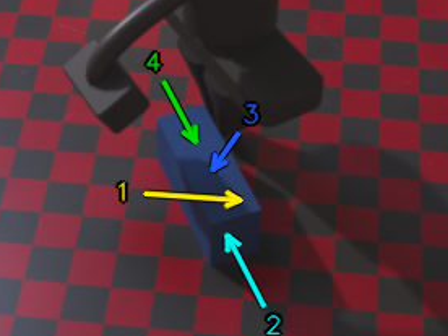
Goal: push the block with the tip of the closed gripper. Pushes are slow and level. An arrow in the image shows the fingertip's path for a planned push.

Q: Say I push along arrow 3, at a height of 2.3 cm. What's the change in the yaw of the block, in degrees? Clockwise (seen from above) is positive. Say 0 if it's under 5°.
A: -9
